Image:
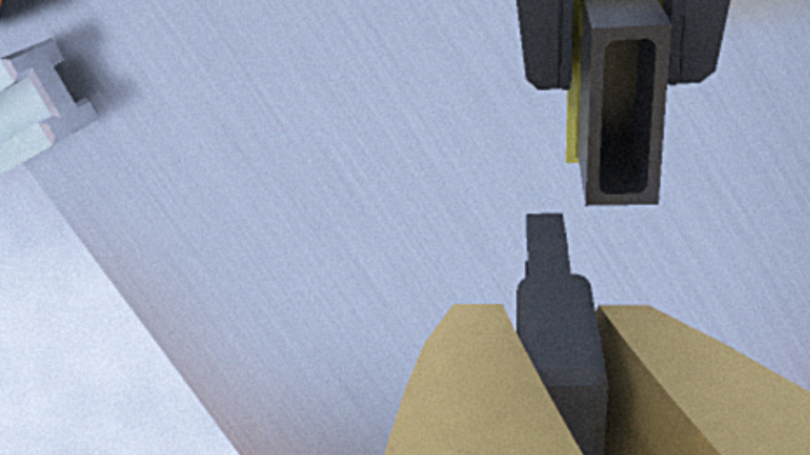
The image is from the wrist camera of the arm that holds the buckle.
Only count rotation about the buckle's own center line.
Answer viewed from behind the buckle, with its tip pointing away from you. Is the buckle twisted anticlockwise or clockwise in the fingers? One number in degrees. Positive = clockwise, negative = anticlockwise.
-5.3

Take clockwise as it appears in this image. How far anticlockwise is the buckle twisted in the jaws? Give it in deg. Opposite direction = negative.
5.3

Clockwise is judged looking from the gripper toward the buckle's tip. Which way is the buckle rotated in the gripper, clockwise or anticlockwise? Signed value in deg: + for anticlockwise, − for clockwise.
5.3

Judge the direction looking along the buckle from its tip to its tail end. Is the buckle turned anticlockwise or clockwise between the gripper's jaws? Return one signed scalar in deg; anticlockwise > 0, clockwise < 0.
-5.3
